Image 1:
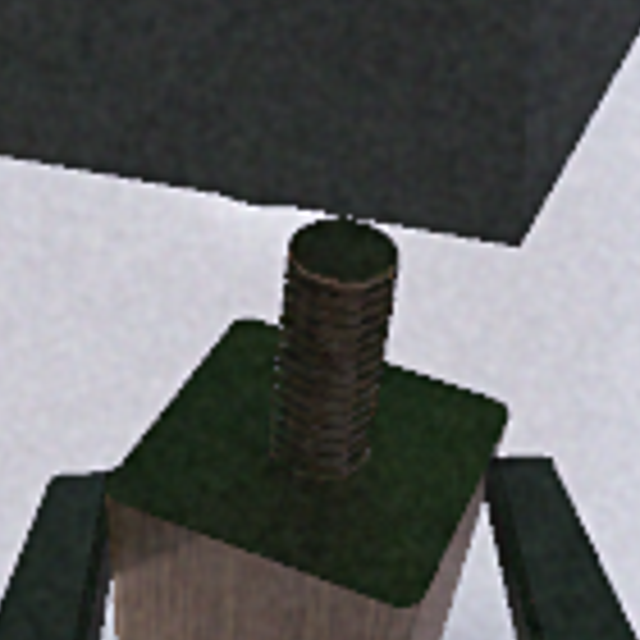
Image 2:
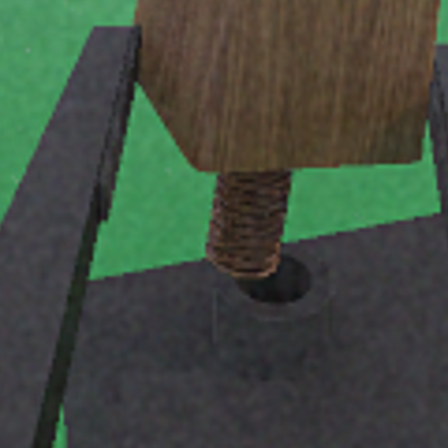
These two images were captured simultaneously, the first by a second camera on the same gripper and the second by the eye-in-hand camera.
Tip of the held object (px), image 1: [344, 247]
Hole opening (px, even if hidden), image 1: [291, 165]
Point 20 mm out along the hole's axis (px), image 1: [297, 360]
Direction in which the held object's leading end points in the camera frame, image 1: [0.11, -0.84, -0.53]
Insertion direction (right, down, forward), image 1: [-0.01, -0.88, -0.47]
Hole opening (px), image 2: [273, 277]
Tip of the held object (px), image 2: [241, 258]
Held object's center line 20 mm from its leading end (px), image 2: [262, 124]
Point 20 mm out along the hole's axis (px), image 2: [276, 153]
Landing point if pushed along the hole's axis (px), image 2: [240, 294]
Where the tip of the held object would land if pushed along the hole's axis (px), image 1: [343, 185]
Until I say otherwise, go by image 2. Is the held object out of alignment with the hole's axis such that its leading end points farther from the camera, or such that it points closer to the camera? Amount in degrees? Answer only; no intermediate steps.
5° closer
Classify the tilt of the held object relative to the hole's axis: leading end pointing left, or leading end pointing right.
Left
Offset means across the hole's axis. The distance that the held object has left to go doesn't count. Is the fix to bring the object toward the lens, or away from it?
Away from the lens, 3.9 mm.
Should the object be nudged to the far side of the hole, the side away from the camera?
Yes
